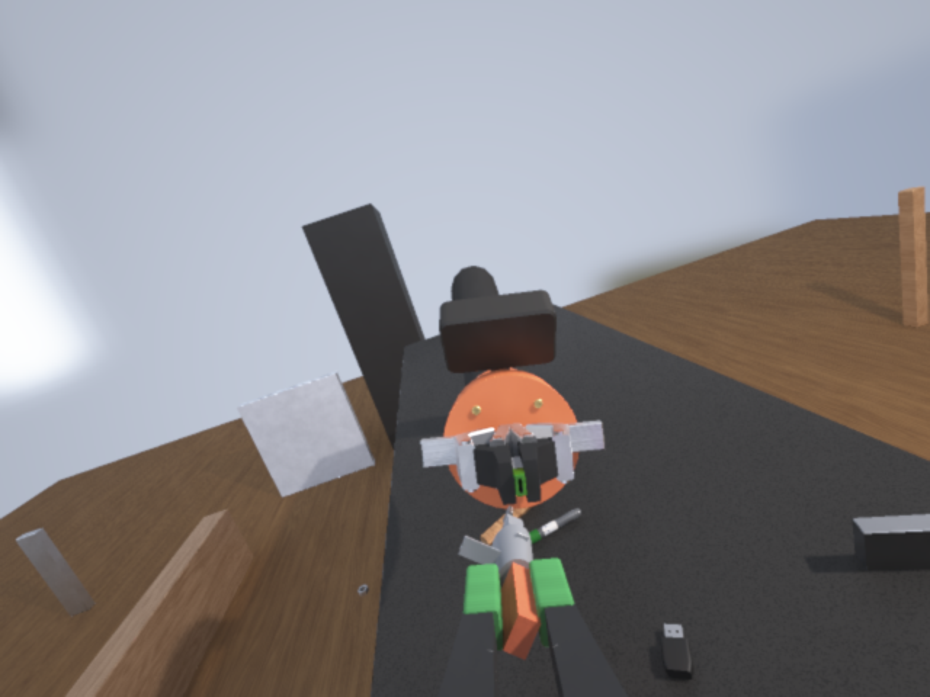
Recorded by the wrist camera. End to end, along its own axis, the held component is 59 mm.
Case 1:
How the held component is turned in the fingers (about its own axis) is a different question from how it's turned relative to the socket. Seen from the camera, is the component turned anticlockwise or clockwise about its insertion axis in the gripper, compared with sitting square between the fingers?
Clockwise
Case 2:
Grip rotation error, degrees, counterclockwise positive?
-29°
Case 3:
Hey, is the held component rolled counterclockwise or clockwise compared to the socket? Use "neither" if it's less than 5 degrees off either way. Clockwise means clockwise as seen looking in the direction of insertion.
Clockwise
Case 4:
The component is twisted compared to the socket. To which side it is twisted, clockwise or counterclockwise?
Clockwise
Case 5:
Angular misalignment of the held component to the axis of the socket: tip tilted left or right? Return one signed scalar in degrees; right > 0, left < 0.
0
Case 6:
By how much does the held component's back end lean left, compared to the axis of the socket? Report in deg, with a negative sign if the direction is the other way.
0
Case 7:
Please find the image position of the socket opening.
(520, 485)
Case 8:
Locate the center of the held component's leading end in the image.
(507, 513)
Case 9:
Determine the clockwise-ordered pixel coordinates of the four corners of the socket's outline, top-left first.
(517, 478), (521, 478), (523, 493), (519, 493)
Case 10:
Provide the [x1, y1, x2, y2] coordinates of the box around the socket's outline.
[517, 478, 523, 493]
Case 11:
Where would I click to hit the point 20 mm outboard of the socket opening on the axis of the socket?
(525, 506)
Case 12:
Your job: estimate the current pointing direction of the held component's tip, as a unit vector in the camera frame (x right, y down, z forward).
[0.05, -0.03, 1.00]
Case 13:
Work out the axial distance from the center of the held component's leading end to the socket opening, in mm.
24.7 mm
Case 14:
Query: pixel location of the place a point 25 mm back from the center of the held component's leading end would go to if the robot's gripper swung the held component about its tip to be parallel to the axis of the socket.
(511, 552)
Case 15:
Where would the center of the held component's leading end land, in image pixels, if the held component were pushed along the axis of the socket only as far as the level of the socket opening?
(504, 487)
